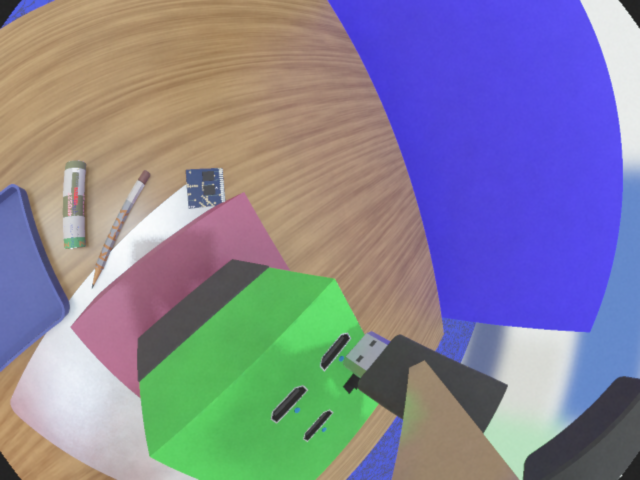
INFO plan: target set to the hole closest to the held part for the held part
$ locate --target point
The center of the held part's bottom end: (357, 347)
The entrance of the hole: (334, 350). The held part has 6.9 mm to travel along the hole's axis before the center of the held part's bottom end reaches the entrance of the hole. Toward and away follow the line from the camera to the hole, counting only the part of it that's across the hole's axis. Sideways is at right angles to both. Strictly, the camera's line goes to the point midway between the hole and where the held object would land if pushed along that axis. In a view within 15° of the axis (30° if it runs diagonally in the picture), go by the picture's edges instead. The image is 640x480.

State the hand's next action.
Tilt the held part's tail end 11° up in the image and 8° towards the camera, pivoting on its leading end. Twist it 3° clockwise, as seen from its tail end. Move the held part 3.5 mm down in the image and 1.4 mm towards the camera. Then push it straight in.

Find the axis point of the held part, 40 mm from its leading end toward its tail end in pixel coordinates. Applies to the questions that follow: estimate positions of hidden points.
(473, 412)

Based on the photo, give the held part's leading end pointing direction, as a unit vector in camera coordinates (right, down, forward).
[-0.64, -0.22, 0.73]

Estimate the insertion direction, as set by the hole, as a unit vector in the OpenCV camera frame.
[-0.65, 0.01, 0.76]

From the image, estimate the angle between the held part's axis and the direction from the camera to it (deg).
63°

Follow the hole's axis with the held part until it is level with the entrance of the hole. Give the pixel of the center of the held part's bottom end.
(341, 341)
